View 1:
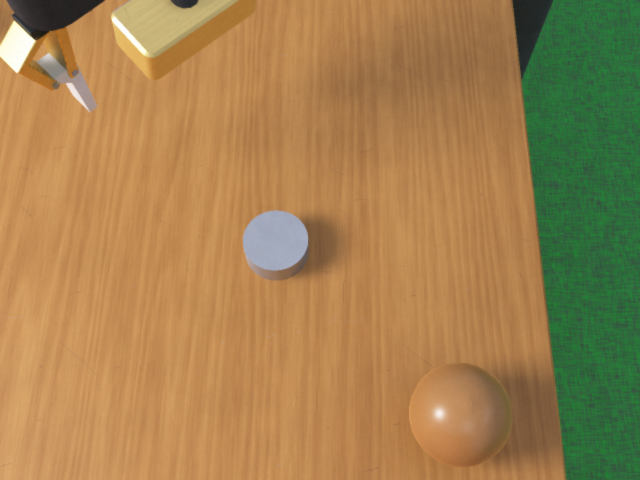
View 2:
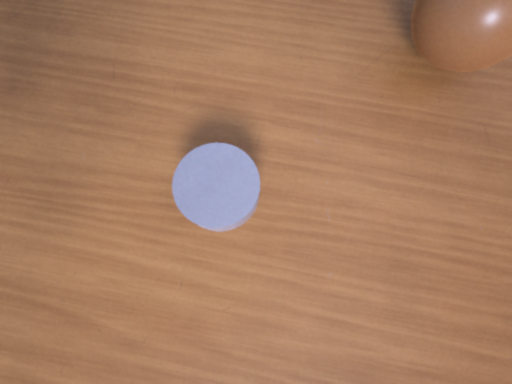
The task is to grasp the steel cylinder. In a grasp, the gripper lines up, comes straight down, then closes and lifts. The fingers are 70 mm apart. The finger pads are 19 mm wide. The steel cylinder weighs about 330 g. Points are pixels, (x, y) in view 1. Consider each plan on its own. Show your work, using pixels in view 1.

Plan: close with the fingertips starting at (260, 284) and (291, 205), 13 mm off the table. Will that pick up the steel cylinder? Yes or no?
Way in: clear.
The fingers overlap it by 8 mm from their tips.
Width at the pads: 49 mm
Once gripped, the pads press on it head-on.
Weight: about 330 g
Center of mass: (276, 245), 0 mm horizontally from the middle of where it's gripped
The pads can hold that.
Answer: Yes

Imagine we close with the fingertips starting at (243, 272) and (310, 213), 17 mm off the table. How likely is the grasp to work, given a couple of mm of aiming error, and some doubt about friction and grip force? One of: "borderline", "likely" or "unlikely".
Way in: clear.
The fingers overlap it by 5 mm from their tips.
Width at the pads: 48 mm
Once gripped, the pads press on it head-on.
Weight: about 330 g
Center of mass: (276, 245), 0 mm horizontally from the middle of where it's gripped
The pads can hold that.
Answer: likely
